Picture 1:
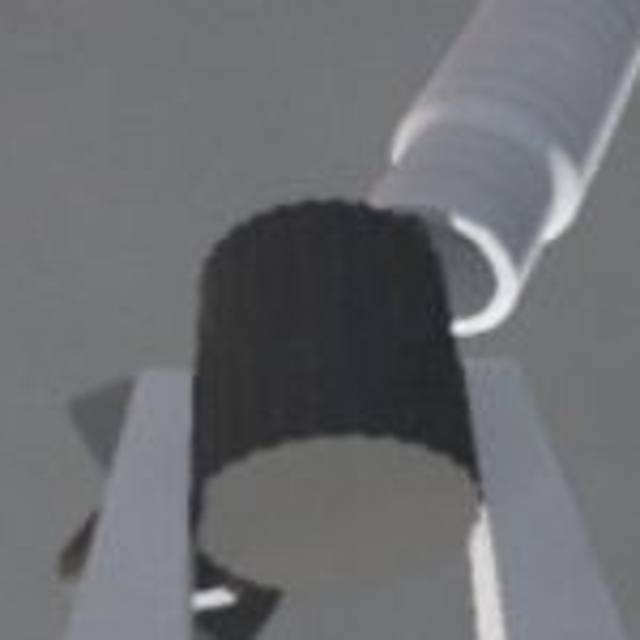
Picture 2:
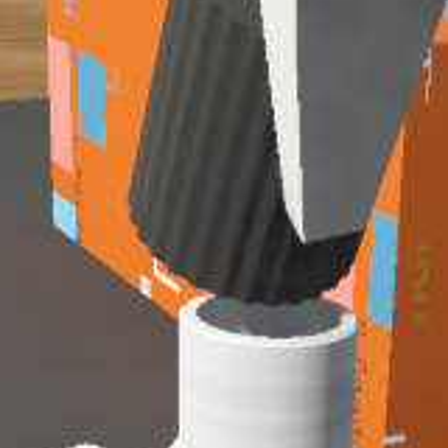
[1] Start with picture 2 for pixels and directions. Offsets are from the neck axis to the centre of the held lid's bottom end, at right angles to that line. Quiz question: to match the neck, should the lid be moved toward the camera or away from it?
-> Toward it
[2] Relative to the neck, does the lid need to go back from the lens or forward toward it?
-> Forward toward the lens, 8 mm.
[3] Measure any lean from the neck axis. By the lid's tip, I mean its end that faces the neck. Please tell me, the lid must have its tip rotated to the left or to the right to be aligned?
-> To the right.
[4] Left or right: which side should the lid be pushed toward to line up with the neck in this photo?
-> right
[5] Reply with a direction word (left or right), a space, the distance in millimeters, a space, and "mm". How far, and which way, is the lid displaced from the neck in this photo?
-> left 3 mm
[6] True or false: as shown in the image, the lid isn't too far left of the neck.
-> False
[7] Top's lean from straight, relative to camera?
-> 26° toward the camera.
